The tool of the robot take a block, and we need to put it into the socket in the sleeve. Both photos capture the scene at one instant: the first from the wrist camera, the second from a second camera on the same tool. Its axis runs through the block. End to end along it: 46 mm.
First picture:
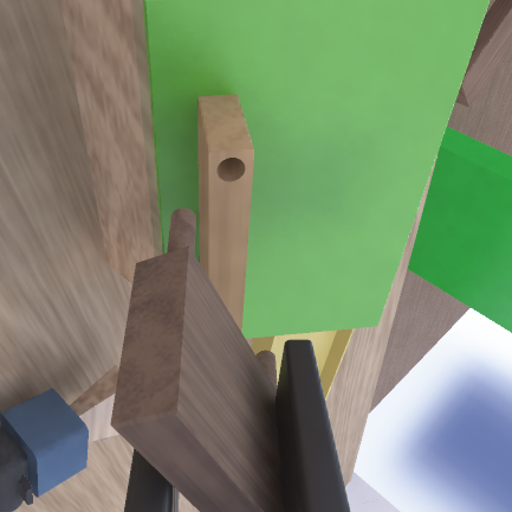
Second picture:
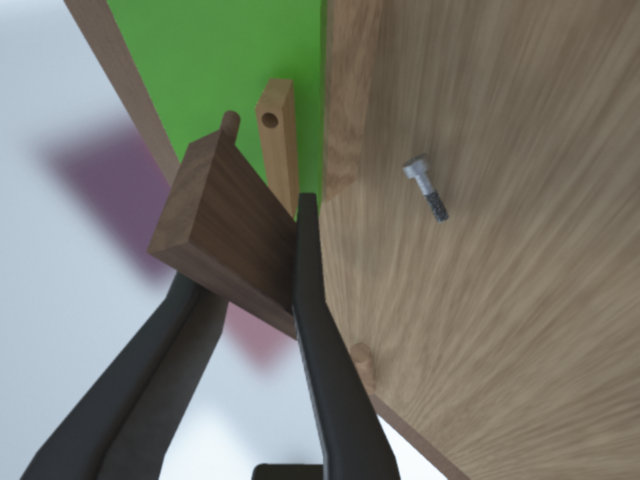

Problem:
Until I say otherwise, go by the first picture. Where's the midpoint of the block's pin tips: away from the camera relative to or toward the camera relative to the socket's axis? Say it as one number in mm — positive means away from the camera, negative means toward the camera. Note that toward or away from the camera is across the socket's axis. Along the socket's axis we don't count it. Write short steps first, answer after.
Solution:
The first picture: leading end at [229, 293], socket at [227, 259]
The second picture: leading end at [273, 173], socket at [277, 178]
Let g be the gap along the axis, d the offset away from the first picture's camera, and s the offset to the right in the first picture
s ≈ -1.0 mm
In the first picture it looks 6.8 mm out along the axis: 0.7 g + 0.71 d = 6.8
In the second picture it looks -1.2 mm out along the axis: 0.68 g - 0.65 d + 0.35 s = -1.2
Solving: g = 4.1 mm, d = 5.6 mm
Answer: 5.6
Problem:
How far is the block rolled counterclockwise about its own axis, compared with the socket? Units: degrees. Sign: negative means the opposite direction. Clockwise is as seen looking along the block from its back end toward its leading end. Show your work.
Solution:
Across its leading end, its midline runs from [219, 296] to [239, 291]
Matched to the socket, that would run from [218, 293] to [240, 294]
So it's rolled about 24° counterclockwise
Answer: 24
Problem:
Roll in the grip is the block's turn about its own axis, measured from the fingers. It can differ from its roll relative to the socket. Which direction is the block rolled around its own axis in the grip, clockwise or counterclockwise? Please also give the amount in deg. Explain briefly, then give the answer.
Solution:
Across its leading end, its midline runs from [219, 296] to [239, 291]
Square in the fingers, that would run from [218, 293] to [240, 294]
So it's rolled about 24° counterclockwise
Answer: Counterclockwise, 24°
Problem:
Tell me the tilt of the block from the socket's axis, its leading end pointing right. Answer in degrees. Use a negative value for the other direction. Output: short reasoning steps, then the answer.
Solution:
Leading end at [229, 293]
30 mm back along its center line: [229, 421]
If it were straight, that would be at [254, 423]
The difference has a component of 24.2 px left
At about 5.94 px/mm, that's 24.2 / 5.94 = 4.1 mm
Its back end leans asin(4.1 / 30) = 8° that way, so its leading end points right
Answer: 8
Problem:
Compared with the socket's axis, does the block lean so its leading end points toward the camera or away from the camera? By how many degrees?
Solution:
Away, 3°
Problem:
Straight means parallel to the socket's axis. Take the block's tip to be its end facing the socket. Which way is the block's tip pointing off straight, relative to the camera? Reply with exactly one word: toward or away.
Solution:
away
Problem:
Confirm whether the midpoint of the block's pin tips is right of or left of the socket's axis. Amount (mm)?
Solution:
Left, 1.0 mm
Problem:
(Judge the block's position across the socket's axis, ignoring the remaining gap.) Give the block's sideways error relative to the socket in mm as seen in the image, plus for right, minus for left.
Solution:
-1.0 mm
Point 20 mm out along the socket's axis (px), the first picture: [243, 337]
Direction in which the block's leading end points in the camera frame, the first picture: [0.03, -0.74, 0.68]
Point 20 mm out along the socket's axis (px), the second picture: [264, 221]
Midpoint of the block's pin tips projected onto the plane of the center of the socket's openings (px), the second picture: [276, 165]
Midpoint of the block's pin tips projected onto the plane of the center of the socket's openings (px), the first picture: [226, 279]
